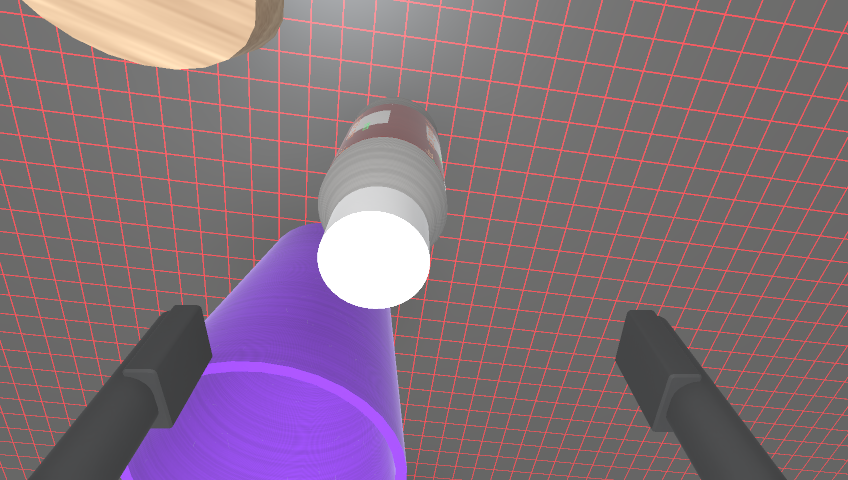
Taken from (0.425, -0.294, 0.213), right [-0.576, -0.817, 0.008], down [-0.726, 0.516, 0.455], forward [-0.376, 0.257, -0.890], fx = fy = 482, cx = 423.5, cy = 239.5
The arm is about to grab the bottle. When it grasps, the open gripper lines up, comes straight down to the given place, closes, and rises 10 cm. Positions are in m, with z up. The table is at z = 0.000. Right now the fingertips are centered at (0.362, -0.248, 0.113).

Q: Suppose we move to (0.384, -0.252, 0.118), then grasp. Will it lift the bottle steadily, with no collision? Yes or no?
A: No

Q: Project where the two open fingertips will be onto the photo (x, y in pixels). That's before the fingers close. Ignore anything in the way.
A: (137, 273) and (602, 278)

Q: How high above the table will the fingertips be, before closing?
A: 0.118 m
